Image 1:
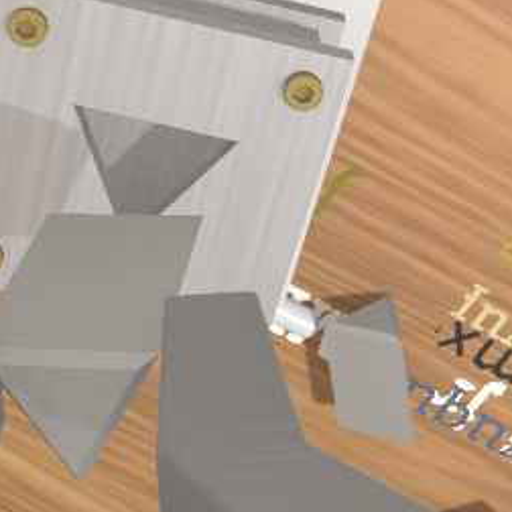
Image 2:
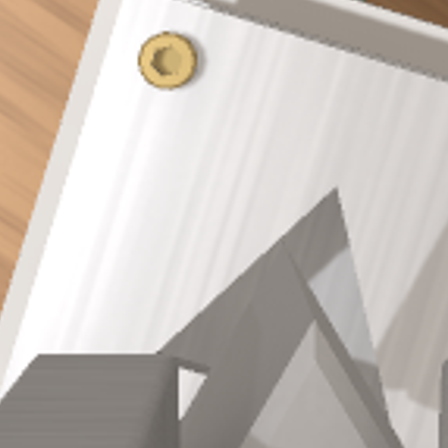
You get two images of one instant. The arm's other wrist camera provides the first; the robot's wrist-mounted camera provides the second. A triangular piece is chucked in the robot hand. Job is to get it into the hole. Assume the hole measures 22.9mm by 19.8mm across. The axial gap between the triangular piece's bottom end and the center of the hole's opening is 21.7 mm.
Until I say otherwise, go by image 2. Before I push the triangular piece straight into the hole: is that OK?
Not yet. Swing the triangular piece's rear end 7° left and 2° up in the image, pivoting on its leading end. Roll it 17° clockwise, as seen from its rear end. Then push it straight in.
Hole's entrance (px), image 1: (146, 165)
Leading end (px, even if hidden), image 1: (131, 249)
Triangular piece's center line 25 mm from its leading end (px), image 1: (78, 375)
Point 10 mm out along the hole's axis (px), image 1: (139, 201)
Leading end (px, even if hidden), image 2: (282, 375)
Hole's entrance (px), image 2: (293, 324)
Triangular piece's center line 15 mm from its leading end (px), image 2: (296, 429)
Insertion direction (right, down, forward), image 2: [-0.08, -0.02, 1.00]
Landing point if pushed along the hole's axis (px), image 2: (293, 324)
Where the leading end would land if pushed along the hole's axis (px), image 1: (146, 165)
